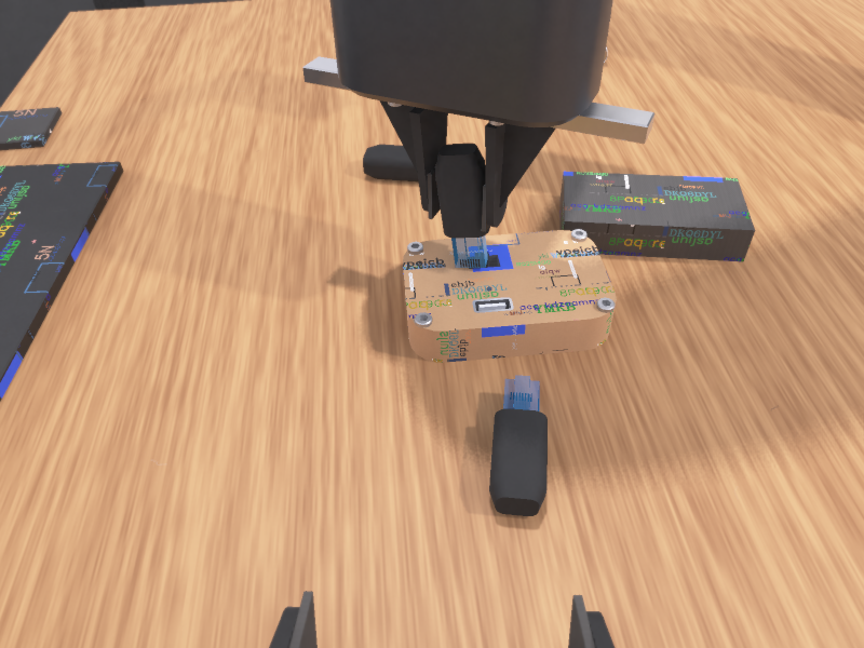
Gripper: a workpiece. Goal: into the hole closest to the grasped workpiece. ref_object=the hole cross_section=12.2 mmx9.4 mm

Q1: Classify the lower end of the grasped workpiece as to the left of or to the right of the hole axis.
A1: left

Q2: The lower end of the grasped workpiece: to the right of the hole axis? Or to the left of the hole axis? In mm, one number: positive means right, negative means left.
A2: -4.5

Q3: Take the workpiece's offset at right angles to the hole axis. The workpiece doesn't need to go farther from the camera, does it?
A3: Yes, it does.

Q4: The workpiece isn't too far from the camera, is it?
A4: No, it isn't.

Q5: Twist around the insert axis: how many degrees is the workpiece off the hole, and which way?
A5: 15°, clockwise

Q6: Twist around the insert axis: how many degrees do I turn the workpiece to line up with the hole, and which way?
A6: 15°, counterclockwise

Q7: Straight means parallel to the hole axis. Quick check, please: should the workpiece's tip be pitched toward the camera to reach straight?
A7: No

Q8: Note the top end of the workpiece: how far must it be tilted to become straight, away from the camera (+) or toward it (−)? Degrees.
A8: -7°

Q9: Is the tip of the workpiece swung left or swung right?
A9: It's swung right.
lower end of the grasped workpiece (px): [471, 263]
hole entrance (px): [483, 261]
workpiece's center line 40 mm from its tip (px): [459, 167]
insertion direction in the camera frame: [0.03, 0.71, 0.70]
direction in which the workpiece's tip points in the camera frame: [0.14, 0.79, 0.60]
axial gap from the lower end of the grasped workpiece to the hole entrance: 1.2 mm
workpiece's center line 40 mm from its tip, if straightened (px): [473, 173]
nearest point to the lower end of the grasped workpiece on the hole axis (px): [483, 259]
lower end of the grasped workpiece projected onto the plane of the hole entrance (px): [471, 265]
